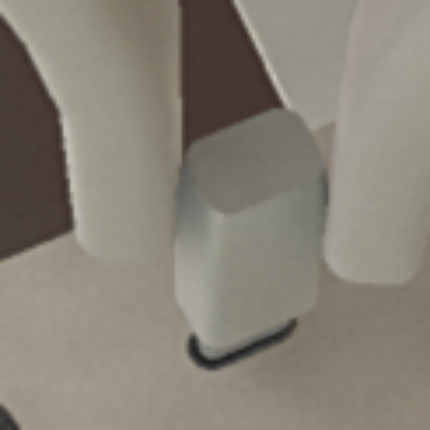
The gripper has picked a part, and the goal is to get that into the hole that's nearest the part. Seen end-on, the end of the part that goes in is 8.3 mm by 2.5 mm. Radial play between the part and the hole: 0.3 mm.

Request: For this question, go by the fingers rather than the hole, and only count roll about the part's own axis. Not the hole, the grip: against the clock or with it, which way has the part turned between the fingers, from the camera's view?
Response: against
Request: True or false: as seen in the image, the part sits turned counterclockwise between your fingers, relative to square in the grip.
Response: True
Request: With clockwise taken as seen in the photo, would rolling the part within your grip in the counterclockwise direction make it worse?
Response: Yes
